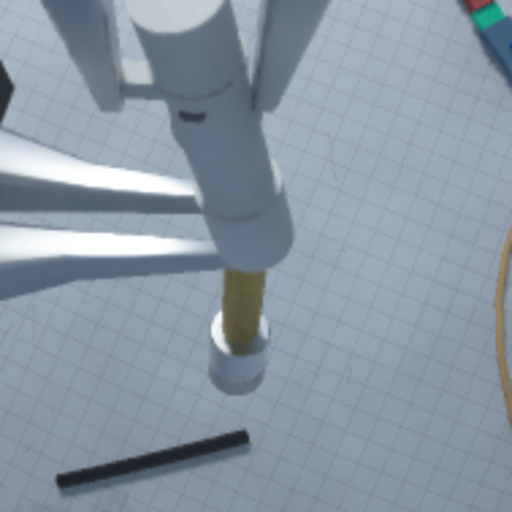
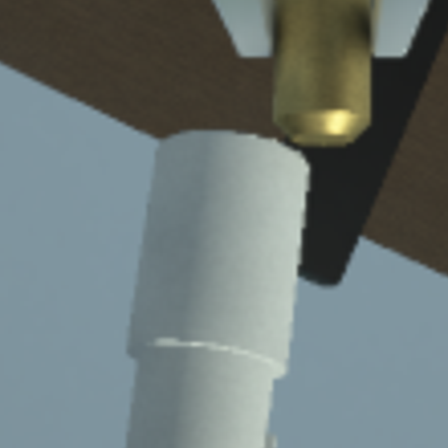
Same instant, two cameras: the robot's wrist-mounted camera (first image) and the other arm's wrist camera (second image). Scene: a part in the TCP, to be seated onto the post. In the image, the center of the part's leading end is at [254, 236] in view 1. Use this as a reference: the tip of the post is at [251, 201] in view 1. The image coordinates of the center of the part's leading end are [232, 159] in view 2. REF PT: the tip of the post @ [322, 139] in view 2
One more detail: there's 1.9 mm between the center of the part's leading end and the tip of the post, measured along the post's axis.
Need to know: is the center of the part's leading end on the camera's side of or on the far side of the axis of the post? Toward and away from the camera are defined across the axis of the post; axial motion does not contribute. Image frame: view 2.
far side

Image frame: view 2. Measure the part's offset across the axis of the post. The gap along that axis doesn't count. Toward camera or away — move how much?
2.6 mm toward the camera.

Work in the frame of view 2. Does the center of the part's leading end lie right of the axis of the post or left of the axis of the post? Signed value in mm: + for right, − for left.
-10.2

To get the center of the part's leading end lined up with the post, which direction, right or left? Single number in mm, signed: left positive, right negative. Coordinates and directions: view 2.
-10.2

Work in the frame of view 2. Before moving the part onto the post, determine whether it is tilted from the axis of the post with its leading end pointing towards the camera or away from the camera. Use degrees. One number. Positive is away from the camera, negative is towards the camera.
10

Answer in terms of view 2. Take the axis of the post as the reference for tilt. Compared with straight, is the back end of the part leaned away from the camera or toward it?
Toward the camera

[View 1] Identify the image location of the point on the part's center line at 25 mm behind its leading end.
[236, 180]

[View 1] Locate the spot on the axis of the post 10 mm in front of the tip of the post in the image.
[253, 176]

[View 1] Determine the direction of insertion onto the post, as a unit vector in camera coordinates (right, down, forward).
[-0.02, 0.60, 0.80]

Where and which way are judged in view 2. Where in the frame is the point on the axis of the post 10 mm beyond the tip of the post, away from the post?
[322, 226]

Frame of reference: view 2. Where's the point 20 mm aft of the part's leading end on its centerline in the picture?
[210, 327]

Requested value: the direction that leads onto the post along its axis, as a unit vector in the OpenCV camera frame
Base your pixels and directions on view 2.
[0.00, -0.97, 0.25]

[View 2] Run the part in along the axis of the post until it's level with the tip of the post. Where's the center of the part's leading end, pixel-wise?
[232, 143]

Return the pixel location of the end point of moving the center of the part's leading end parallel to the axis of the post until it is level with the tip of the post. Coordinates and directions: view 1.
[254, 241]

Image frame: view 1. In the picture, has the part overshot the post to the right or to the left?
It has overshot to the right.

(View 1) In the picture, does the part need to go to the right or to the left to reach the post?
It needs to go to the left.
